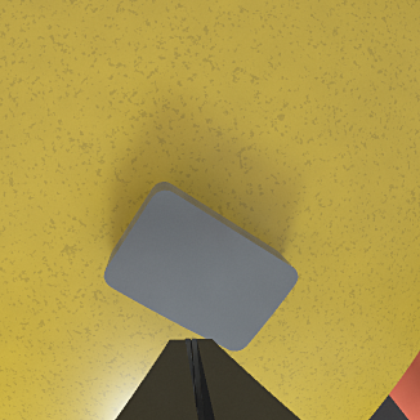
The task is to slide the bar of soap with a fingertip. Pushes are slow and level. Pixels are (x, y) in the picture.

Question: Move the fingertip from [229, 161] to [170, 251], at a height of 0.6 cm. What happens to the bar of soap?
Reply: It slides, and turns counterclockwise by about 40° (seen from above).
